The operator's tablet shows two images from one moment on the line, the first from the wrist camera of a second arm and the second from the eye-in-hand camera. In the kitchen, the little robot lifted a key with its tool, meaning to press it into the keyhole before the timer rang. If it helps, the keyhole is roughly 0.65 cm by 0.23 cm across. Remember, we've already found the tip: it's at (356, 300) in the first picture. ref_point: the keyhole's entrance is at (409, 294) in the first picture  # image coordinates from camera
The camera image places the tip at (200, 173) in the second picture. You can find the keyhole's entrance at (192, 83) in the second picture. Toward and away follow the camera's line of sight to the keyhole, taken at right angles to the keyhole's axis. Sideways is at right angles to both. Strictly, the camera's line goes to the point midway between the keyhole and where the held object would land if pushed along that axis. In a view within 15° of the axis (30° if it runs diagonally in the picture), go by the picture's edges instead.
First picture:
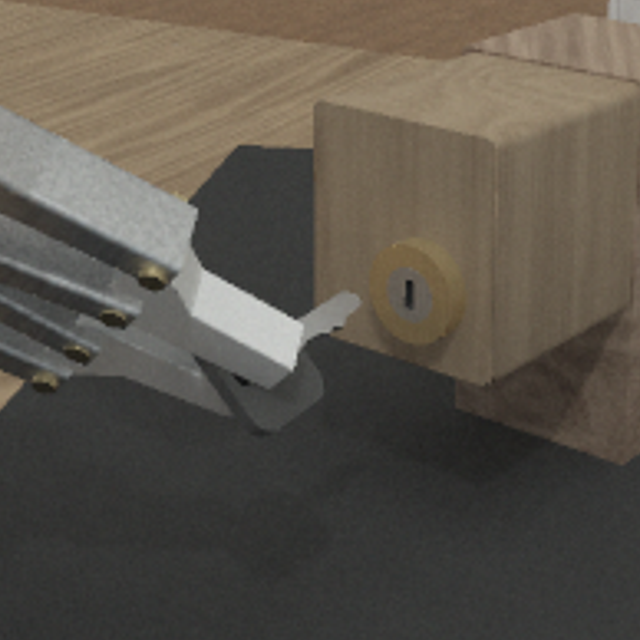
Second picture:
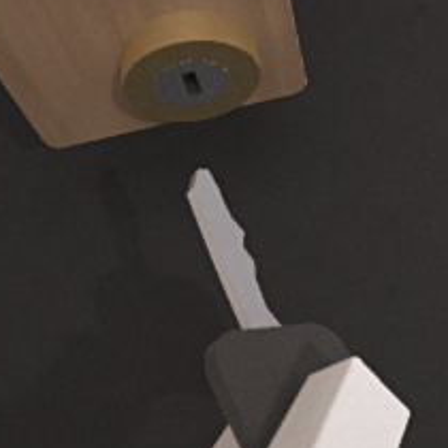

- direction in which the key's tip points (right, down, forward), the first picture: [0.46, -0.32, 0.83]
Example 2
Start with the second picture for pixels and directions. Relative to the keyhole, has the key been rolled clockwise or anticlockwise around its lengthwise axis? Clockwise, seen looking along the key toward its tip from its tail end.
anticlockwise
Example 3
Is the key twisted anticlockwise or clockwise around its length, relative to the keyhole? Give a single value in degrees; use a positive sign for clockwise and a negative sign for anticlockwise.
-41
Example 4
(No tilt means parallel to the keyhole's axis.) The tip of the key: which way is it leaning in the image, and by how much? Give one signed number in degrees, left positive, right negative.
10°
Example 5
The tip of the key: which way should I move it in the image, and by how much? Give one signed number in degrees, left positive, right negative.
-10°
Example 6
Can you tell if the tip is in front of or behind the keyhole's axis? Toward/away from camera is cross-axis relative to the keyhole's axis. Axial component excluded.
in front
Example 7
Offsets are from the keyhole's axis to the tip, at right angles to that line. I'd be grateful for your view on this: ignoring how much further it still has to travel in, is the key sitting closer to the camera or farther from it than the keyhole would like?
closer
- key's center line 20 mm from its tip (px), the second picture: (253, 303)
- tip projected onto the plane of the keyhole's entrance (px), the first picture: (408, 277)
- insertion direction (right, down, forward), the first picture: [0.61, -0.28, 0.74]
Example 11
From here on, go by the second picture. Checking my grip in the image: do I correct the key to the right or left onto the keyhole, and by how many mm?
Right, 1 mm
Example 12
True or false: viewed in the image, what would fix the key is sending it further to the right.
True
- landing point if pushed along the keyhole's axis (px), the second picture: (184, 70)
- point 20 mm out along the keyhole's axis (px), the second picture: (212, 205)
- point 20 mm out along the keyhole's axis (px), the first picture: (347, 323)
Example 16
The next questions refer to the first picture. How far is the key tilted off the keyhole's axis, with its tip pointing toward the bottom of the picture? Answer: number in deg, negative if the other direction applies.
-6
